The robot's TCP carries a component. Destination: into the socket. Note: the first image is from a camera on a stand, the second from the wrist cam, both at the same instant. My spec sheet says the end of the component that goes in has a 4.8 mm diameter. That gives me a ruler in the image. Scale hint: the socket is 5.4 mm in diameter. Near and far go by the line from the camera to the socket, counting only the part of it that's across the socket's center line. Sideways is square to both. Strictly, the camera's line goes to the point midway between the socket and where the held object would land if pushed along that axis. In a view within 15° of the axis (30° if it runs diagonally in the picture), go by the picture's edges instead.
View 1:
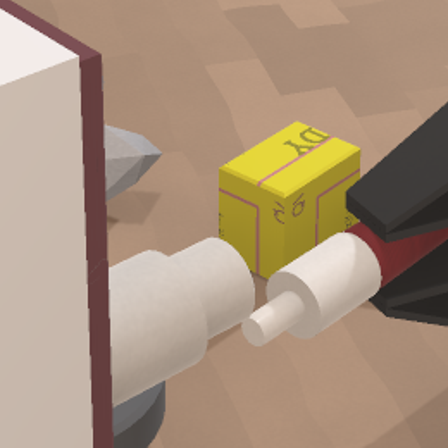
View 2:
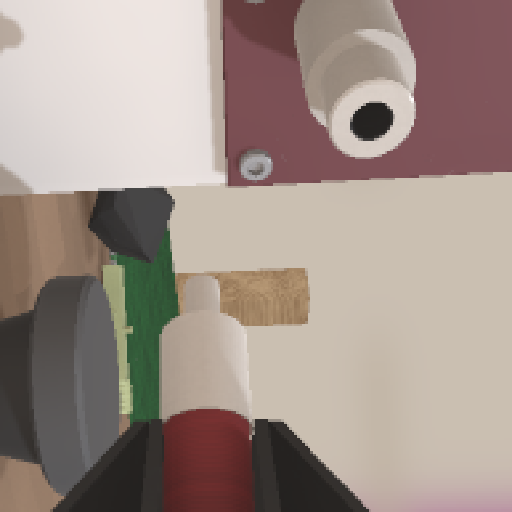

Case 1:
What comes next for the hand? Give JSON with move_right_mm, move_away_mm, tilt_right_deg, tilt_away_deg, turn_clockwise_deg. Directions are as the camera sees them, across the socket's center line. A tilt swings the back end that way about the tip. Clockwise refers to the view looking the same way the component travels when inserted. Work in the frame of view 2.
{"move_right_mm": 25.9, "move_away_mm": -10.0, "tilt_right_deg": 0, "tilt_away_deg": -6, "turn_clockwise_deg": 0}
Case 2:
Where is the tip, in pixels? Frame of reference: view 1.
(252, 332)
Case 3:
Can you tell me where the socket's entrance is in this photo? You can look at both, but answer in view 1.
(228, 278)
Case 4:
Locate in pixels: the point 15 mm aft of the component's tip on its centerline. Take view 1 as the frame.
(319, 287)
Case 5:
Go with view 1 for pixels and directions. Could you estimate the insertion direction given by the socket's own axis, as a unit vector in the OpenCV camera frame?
[-0.71, 0.27, -0.65]
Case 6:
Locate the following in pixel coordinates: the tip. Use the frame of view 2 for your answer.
(201, 285)
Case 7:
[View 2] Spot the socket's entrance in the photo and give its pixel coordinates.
(371, 121)
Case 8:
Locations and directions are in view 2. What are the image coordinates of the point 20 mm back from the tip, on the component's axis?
(205, 409)
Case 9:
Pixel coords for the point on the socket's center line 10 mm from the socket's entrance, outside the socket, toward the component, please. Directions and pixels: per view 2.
(384, 164)
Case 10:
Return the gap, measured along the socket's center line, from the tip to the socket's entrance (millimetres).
16.3 mm
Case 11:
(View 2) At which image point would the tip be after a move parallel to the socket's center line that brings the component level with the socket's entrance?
(201, 212)
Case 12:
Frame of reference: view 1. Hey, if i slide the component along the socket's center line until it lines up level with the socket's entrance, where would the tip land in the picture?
(166, 378)
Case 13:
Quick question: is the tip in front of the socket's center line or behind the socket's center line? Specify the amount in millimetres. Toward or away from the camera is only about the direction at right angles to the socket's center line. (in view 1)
behind, 26.5 mm
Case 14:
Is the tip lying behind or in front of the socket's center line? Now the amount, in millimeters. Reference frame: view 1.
behind, 26.5 mm
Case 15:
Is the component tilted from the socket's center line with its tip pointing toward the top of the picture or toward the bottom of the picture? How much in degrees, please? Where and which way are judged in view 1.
down, 5 degrees
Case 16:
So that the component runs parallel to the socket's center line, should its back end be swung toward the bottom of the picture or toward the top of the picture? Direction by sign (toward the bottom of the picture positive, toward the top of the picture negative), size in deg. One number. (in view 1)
5
